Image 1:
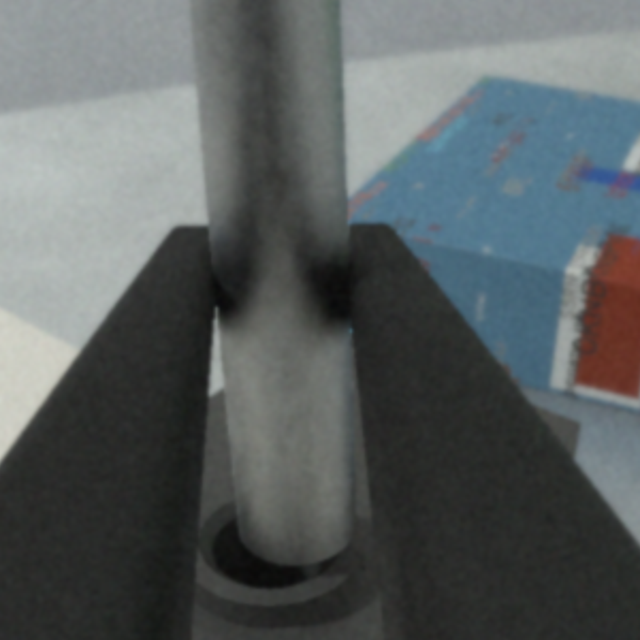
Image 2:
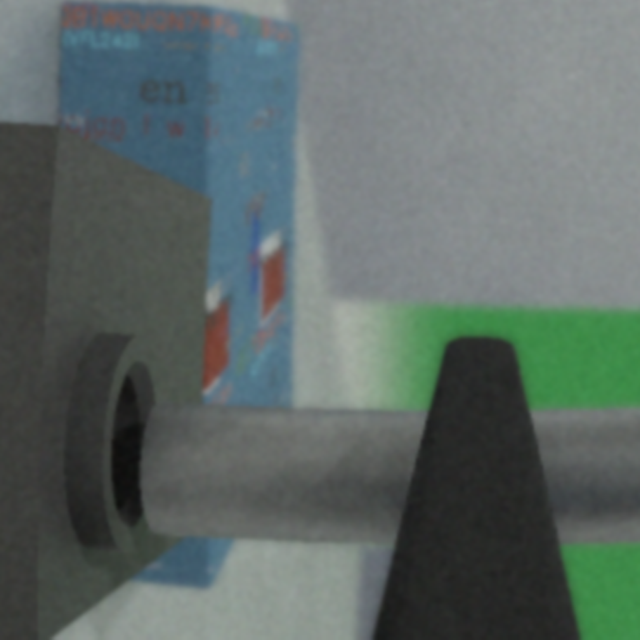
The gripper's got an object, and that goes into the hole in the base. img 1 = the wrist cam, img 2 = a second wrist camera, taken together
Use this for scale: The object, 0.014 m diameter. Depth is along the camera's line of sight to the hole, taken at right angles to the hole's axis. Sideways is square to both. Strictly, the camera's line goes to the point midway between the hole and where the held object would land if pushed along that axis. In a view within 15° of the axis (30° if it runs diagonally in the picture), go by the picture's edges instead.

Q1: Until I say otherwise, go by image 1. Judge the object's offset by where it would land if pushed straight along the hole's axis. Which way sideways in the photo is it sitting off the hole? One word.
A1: right

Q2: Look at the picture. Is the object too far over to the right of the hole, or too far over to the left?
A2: right

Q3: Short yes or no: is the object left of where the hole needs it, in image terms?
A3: No

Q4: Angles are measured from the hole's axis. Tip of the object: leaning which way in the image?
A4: Right

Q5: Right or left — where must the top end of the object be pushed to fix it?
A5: It must be pushed to the right.
